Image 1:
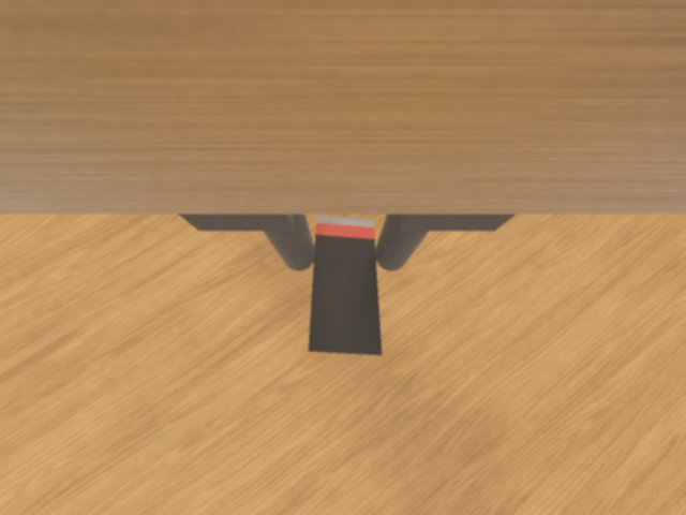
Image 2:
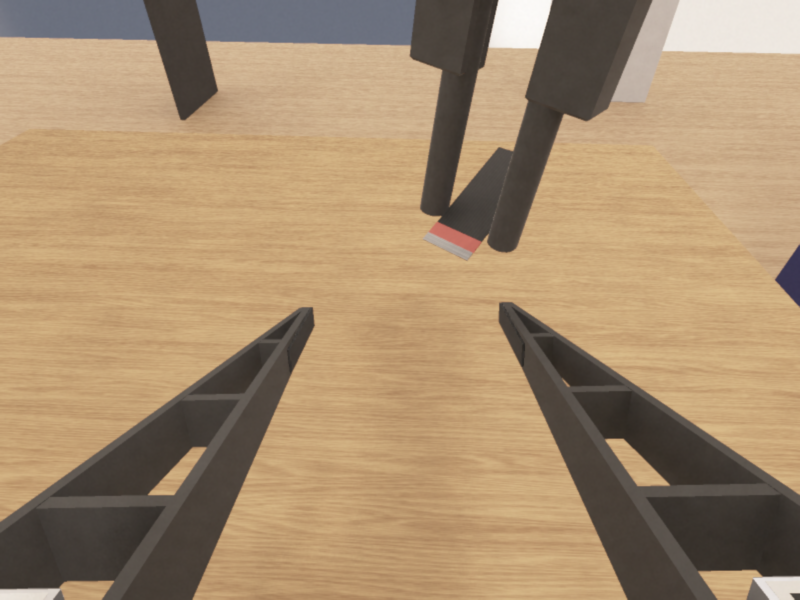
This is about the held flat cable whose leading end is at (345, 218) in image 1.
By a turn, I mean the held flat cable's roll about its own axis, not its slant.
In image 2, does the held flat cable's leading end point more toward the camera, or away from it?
Toward
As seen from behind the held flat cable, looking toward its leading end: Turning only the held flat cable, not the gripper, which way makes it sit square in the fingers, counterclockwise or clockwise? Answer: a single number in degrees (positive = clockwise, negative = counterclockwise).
-7
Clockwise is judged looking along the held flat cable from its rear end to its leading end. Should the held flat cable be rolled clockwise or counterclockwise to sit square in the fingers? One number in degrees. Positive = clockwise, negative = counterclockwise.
-7
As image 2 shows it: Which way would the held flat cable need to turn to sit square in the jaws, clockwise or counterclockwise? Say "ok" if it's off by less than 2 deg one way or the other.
Clockwise
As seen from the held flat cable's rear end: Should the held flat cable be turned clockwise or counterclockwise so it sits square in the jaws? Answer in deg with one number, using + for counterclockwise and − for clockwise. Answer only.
7
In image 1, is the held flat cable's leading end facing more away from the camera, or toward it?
Away
